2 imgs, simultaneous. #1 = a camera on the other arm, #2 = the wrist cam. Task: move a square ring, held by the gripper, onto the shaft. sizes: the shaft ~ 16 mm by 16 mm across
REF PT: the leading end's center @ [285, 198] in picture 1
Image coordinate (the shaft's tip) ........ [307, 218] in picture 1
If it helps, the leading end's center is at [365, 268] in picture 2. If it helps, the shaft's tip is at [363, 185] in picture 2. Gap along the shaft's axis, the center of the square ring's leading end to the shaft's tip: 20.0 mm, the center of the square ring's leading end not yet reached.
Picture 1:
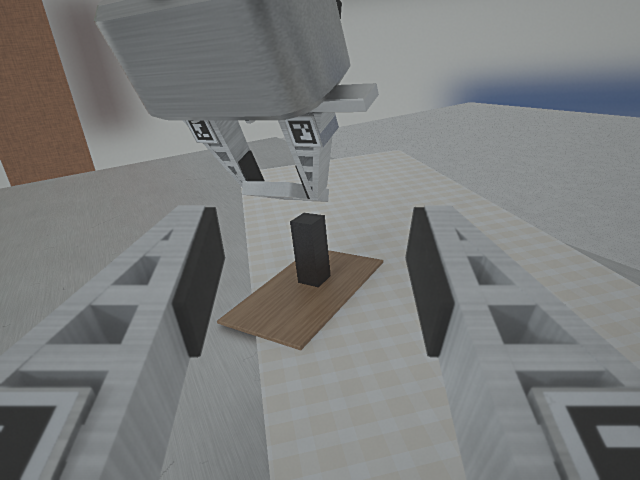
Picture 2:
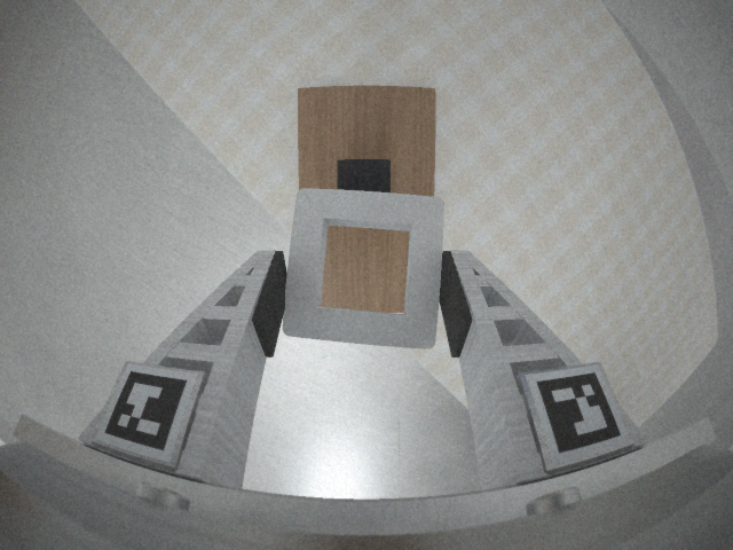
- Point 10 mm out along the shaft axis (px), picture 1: [305, 203]
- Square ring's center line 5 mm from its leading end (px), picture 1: [286, 189]
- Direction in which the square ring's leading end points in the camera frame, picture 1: [-0.08, 1.00, 0.05]
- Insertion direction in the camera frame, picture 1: [0.10, 0.91, 0.41]
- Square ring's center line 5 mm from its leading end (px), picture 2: [364, 266]
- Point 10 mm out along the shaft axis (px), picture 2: [363, 187]
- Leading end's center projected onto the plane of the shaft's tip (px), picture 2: [365, 249]
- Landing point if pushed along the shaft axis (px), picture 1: [290, 230]
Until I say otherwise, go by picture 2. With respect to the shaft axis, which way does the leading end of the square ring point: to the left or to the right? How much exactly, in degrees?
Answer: Right, 3°
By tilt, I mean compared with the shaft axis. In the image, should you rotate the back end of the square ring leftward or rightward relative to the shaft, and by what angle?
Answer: Rightward, 3°
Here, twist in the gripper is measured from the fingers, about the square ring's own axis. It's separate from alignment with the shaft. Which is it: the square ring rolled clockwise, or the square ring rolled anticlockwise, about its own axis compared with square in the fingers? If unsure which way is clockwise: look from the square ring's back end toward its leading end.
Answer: Clockwise
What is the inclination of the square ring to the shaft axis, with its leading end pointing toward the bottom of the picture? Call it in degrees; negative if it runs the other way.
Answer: +23
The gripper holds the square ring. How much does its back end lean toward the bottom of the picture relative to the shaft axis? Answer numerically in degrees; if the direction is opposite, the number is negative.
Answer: -23
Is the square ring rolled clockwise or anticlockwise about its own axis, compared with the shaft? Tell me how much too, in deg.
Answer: Clockwise, 4°
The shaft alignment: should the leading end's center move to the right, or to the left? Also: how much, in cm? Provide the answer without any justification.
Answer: 0.0 cm
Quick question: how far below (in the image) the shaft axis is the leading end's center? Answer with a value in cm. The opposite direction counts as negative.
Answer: +2.0
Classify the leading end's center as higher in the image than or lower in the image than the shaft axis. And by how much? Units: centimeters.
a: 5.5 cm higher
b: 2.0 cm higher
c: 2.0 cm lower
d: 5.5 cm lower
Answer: c
